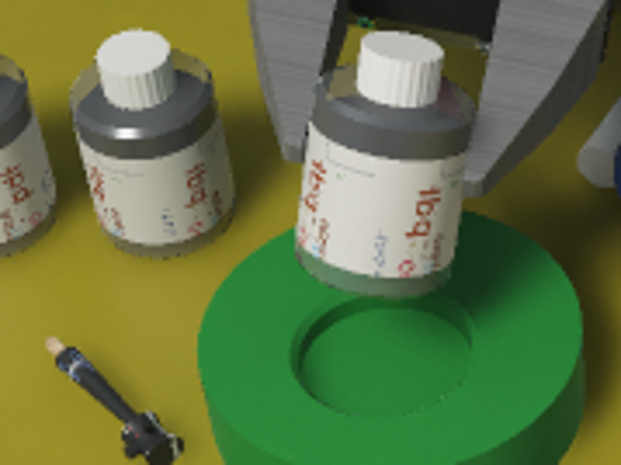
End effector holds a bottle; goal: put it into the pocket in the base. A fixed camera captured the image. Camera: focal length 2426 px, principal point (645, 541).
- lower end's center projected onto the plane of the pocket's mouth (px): (382, 340)
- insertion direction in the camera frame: [0.02, 0.65, 0.76]
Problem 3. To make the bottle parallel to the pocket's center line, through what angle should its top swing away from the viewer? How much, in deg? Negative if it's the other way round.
-17
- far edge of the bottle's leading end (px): (363, 235)
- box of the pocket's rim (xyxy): [297, 287, 471, 411]
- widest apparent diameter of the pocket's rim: 175 px
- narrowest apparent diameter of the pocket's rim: 123 px
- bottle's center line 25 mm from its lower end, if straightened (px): (362, 195)
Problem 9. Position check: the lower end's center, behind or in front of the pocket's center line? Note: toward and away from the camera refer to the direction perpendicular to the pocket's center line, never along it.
behind
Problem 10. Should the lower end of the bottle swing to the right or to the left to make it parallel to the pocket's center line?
right
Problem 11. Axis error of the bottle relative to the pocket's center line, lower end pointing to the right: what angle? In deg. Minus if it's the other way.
-14
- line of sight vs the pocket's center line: 45°
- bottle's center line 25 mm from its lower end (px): (384, 180)
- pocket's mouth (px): (384, 348)
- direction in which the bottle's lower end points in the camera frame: [-0.18, 0.84, 0.51]
